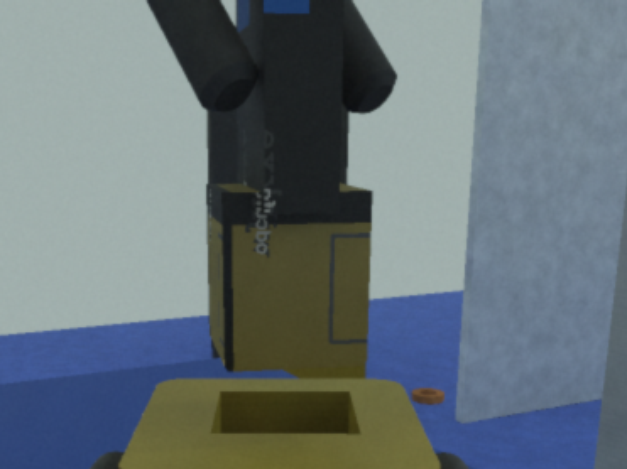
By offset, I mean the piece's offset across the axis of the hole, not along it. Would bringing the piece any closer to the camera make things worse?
Yes

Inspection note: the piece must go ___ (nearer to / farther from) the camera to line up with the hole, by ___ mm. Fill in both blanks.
Farther from, 2.3 mm
